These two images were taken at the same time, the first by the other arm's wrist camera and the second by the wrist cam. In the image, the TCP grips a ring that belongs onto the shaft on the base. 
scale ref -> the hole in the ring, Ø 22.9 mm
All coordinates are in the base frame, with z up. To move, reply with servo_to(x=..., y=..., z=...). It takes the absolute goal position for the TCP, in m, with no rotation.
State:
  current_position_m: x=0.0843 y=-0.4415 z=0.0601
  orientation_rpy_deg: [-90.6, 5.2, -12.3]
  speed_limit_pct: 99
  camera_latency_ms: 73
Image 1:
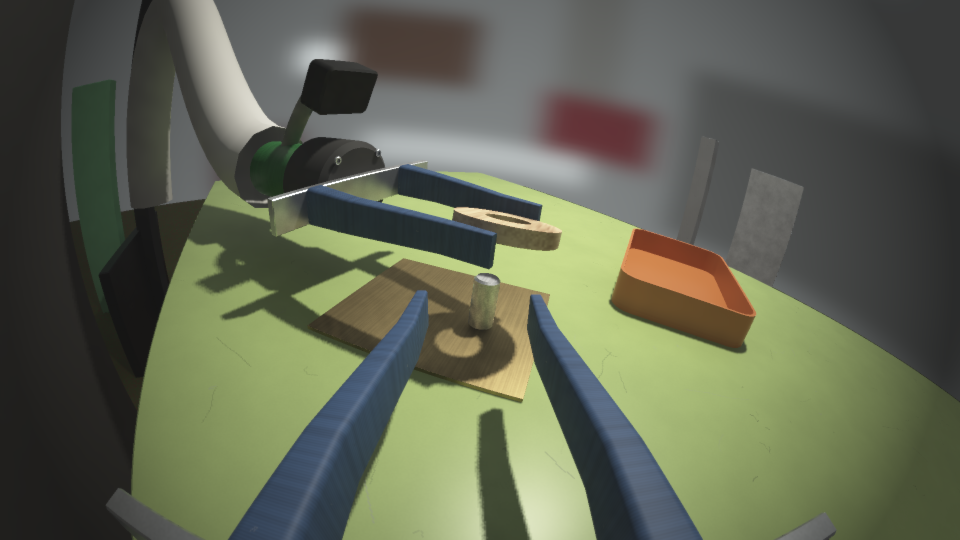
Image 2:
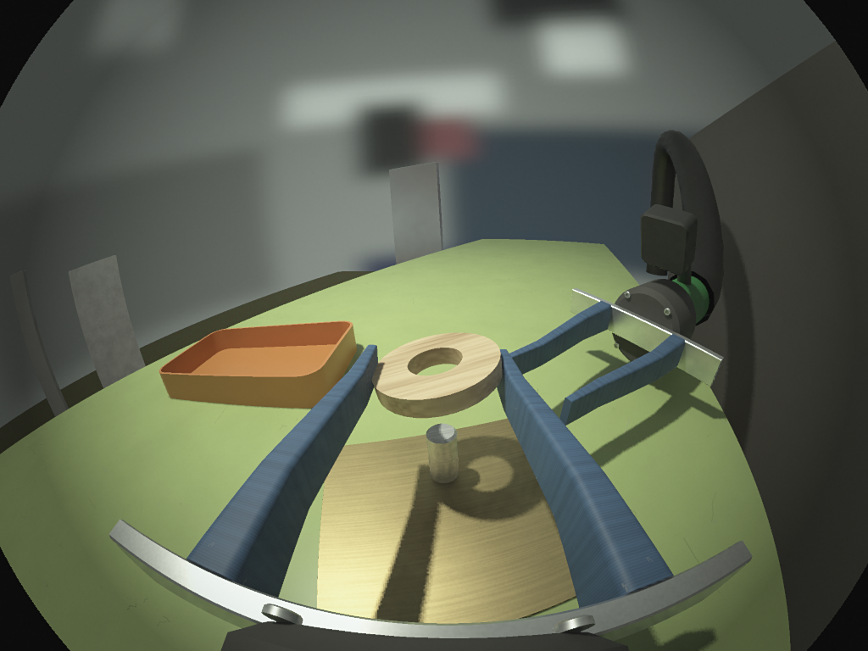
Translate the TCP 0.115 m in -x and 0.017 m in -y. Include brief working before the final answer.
Now at x=0.0843 y=-0.4415 z=0.0601
Move by x=-0.1150 y=-0.0170 z=0.0000
x: 0.0843 - 0.1150 = -0.0307
y: -0.4415 - 0.0170 = -0.4585
z: 0.0601 + 0.0000 = 0.0601
=> servo_to(x=-0.0307, y=-0.4585, z=0.0601)
